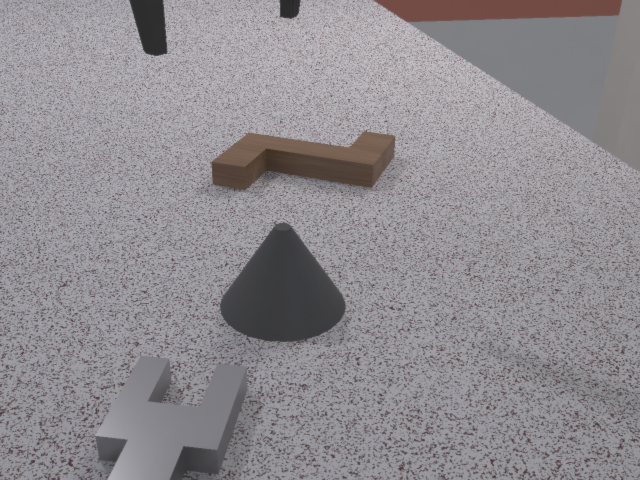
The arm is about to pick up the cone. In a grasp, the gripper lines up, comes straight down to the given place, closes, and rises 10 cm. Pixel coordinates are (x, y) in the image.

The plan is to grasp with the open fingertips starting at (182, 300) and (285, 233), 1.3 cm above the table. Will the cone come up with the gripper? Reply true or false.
false
